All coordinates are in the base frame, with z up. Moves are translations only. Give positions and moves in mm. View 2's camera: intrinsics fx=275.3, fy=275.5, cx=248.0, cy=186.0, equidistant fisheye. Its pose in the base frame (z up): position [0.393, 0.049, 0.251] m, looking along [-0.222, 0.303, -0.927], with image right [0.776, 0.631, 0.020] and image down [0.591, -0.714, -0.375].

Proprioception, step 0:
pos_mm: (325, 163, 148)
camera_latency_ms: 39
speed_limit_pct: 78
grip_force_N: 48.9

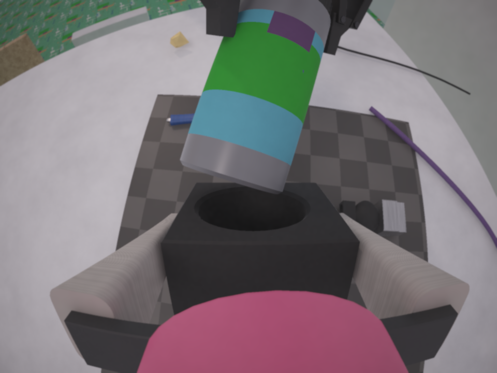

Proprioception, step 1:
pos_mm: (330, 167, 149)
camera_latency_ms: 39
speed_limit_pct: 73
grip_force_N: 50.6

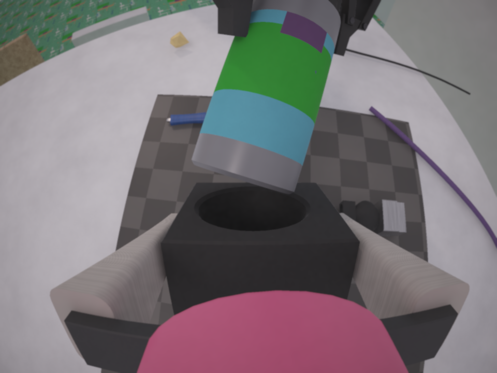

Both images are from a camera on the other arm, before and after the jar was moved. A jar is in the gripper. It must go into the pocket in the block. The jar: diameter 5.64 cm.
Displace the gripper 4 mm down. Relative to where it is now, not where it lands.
(0, 0, -4)
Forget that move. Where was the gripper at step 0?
(325, 163, 148)
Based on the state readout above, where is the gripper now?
(330, 167, 149)
